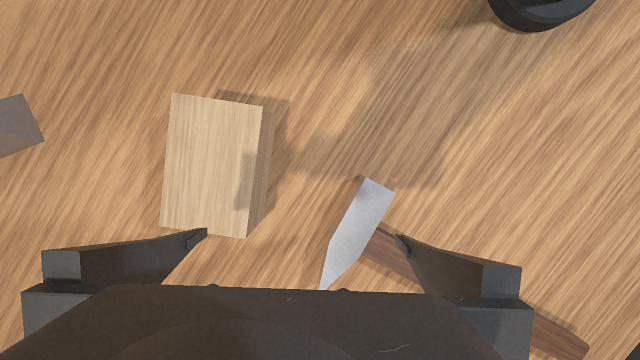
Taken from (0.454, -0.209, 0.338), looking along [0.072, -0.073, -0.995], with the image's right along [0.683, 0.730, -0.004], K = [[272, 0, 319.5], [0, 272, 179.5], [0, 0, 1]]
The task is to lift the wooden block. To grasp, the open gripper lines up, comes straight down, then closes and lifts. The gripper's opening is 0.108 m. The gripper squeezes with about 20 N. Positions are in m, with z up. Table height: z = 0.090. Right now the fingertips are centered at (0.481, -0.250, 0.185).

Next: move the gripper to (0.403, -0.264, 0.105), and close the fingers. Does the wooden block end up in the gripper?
Yes

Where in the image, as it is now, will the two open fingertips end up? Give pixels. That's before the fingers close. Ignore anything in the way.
(168, 150) and (295, 155)

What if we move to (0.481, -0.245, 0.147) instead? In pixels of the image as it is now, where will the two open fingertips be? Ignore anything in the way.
(234, 211) and (385, 216)

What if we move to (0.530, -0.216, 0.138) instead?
(312, 230) and (455, 235)

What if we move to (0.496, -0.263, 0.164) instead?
(223, 251) and (386, 257)

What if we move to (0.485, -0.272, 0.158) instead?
(205, 246) and (363, 251)

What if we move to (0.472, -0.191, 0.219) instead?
(256, 149) and (504, 158)

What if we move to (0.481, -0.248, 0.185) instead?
(209, 230) and (396, 236)

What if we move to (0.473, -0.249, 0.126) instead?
(231, 202) and (368, 207)

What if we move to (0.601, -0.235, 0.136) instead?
(356, 310) and (494, 315)
